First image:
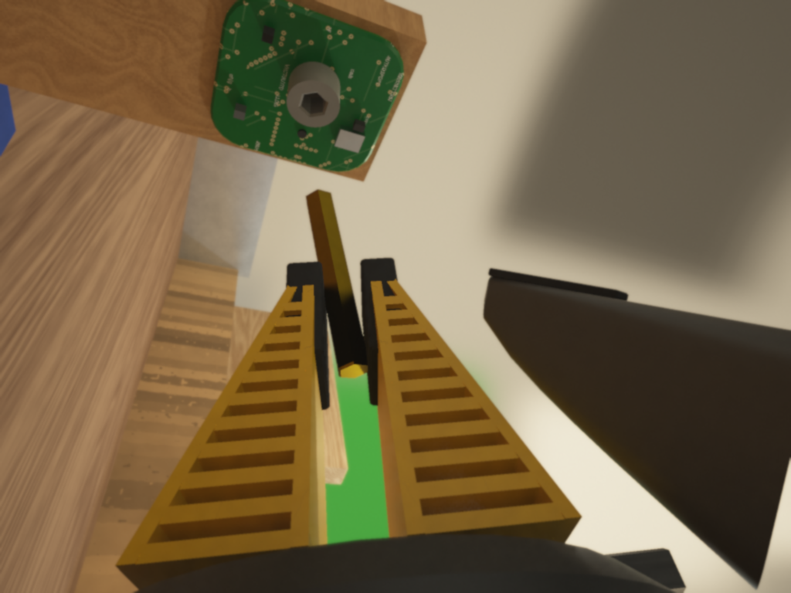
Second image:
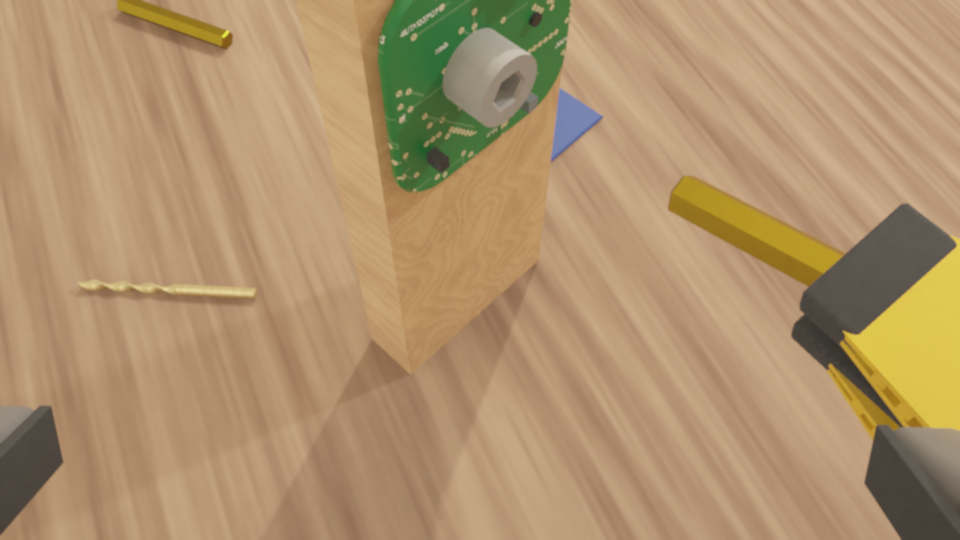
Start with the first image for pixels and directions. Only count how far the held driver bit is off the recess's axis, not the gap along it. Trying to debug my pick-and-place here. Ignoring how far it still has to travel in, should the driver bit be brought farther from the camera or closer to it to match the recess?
Closer
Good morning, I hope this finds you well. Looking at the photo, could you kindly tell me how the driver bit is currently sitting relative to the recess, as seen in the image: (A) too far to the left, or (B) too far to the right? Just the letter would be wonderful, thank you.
B
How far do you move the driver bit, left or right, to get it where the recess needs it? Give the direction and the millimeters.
3 mm left
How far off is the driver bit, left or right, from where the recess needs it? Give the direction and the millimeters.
3 mm right
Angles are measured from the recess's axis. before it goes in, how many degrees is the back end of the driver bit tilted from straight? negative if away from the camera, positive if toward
-2°
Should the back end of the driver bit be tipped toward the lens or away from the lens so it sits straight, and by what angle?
Toward the lens, 2°
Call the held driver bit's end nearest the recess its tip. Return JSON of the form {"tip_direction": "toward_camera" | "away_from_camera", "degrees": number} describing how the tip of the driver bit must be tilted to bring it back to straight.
{"tip_direction": "away_from_camera", "degrees": 2}
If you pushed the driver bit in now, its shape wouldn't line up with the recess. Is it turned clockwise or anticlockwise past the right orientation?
It's turned anticlockwise past it.
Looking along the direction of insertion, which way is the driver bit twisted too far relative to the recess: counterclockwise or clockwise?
counterclockwise
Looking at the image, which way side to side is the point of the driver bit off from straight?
Left
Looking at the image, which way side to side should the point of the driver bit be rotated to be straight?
Right
